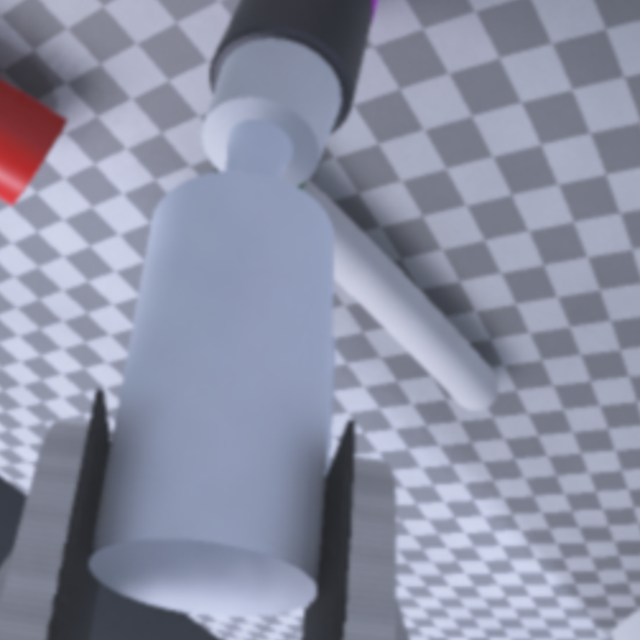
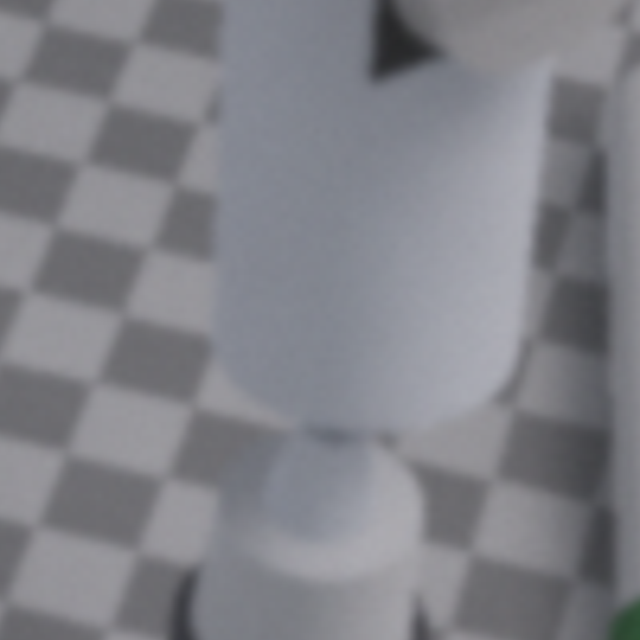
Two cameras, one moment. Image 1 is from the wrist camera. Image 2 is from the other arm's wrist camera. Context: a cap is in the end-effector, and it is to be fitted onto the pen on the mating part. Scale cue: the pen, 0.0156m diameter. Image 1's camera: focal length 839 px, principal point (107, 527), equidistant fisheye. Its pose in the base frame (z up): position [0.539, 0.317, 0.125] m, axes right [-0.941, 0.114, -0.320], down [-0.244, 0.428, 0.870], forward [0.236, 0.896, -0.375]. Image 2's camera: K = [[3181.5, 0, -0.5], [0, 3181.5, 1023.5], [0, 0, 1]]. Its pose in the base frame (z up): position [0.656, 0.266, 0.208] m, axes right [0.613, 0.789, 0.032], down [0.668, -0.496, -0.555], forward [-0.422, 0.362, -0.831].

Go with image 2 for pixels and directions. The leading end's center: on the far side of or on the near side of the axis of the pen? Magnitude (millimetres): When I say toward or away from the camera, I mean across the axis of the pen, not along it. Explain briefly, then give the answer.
Image 2: leading end at (363, 343), pen at (334, 418)
Image 1: leading end at (243, 234), pen at (245, 189)
Let g be the gap along the axis, d the offset away from image 2's camera, and s the offset to the right in image 2
s ≈ 1.1 mm
In image 2 it looks 5.0 mm out along the axis: 0.71 g + 0.71 d = 5.0
In image 1 it looks 1.4 mm across the axis (right is positive): 0.82 d - 0.57 s = 1.4
Solving: g = 4.6 mm, d = 2.5 mm
Final answer: far side, 2.5 mm
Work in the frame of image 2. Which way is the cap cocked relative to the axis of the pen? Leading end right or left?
right
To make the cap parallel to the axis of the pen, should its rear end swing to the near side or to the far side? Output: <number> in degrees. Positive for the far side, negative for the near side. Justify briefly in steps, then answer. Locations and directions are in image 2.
If it were straight, the cap would be seen about 46° from end-on
It's seen about 55° from end-on
Its rear end leans 55 - 46 = 9° to the far side, so its leading end points to the near side
Final answer: -9
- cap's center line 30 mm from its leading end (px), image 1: (215, 481)
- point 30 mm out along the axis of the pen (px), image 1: (168, 405)
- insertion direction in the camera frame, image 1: [0.32, -0.87, 0.37]
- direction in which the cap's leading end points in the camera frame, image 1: [0.16, -0.92, 0.36]
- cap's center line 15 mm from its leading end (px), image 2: (379, 141)
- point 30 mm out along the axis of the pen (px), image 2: (395, 51)
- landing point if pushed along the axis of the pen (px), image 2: (355, 394)
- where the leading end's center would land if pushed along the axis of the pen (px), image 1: (252, 207)
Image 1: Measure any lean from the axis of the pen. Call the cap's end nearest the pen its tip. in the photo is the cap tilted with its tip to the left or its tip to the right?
left
